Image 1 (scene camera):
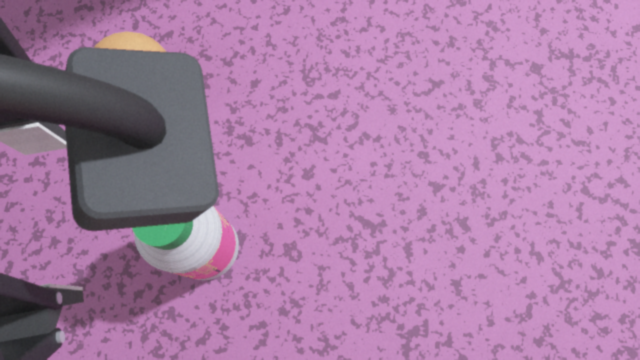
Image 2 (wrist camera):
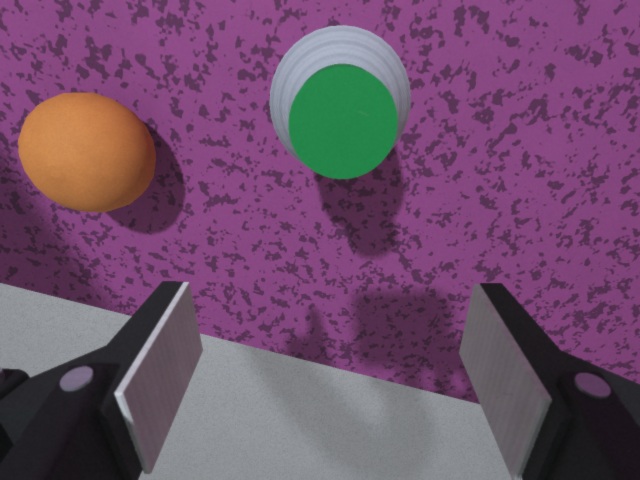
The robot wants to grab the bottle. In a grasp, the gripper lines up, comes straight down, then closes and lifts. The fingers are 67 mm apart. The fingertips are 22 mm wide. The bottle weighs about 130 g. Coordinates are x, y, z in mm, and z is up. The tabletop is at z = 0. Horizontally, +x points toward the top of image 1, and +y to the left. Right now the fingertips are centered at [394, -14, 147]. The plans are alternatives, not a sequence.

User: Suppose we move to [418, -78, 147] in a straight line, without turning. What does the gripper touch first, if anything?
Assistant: Nothing

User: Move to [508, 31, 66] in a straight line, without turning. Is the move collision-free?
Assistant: Yes.

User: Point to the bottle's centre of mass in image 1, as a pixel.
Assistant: [189, 236]

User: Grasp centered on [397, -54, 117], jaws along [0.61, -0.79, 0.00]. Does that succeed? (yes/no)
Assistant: yes

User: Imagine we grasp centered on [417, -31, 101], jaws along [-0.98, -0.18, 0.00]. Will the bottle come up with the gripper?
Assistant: No

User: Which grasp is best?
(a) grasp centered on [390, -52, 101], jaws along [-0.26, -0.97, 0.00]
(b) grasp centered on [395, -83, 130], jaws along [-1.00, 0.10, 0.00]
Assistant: (a)

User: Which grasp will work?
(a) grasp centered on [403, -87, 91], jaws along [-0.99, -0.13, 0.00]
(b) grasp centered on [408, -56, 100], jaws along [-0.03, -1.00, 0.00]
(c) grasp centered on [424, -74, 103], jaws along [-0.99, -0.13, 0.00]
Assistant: (b)

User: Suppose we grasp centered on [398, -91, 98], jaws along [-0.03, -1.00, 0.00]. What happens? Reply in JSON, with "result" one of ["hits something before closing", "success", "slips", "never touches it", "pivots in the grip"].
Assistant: {"result": "hits something before closing"}

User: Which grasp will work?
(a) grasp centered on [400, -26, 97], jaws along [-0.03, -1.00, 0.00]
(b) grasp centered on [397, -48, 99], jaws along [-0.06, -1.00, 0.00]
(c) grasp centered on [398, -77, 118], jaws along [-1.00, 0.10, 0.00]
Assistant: (b)

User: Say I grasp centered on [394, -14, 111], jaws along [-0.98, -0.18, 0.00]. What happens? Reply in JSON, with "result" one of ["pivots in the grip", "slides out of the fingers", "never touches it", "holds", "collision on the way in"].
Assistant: {"result": "never touches it"}

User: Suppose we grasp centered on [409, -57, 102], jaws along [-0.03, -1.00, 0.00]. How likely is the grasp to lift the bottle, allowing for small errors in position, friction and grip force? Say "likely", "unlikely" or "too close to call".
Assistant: likely
